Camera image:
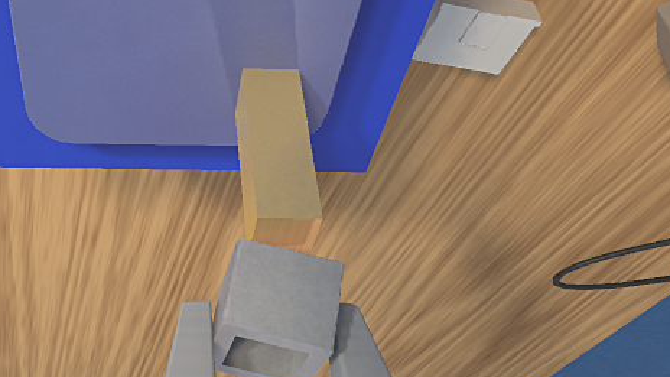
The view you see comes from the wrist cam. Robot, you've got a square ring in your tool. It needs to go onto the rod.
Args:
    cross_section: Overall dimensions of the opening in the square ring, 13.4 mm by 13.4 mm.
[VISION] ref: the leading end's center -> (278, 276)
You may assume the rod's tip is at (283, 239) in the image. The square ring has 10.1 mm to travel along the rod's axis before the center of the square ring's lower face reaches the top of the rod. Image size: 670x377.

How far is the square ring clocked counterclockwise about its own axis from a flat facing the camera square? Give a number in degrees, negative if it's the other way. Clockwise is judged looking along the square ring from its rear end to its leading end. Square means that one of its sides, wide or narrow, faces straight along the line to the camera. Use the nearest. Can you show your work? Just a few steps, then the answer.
Across its leading end, its midline runs from (228, 264) to (328, 288)
Square to the camera, that would run from (227, 268) to (330, 284)
So it's rolled about 9° clockwise
Answer: -9

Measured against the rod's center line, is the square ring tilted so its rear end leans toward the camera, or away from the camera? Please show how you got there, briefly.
Leading end at (278, 276)
10 mm back along its center line: (270, 321)
If it were straight, that would be at (283, 319)
The difference has a component of 1.0 px away from the camera
At about 2.81 px/mm, that's 1.0 / 2.81 = 0.4 mm
Its rear end leans asin(0.4 / 10) = 2° that way, so its leading end points toward the camera
Answer: away

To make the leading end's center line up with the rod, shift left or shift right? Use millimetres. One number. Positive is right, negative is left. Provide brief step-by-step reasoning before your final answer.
Leading end at (278, 276), rod at (283, 239)
Gap along the axis ≈ 10.1 mm
Pushed straight on, it lands at (273, 236)
Its miss has a component of 9.7 px left
Scale that way ≈ 5.05 px/mm
Offset = 9.7 / 5.05 = 1.9 mm
Answer: 1.9

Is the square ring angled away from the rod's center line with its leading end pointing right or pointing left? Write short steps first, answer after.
Leading end at (278, 276)
10 mm back along its center line: (270, 321)
If it were straight, that would be at (283, 319)
The difference has a component of 12.8 px left
At about 5.42 px/mm, that's 12.8 / 5.42 = 2.4 mm
Its rear end leans asin(2.4 / 10) = 14° that way, so its leading end points right
Answer: right

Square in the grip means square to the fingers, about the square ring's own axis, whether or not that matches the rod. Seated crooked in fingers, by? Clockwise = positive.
+4°

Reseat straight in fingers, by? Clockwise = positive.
-4°

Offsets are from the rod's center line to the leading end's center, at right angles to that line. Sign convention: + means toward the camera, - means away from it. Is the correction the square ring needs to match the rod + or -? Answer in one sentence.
The correction is -.

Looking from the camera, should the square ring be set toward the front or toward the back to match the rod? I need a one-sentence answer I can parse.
It should be set toward the back.

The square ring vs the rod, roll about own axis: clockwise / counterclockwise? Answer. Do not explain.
clockwise

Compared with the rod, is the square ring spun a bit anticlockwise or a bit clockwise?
clockwise

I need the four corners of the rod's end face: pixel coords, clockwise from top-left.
(257, 217), (322, 218), (308, 259), (247, 258)
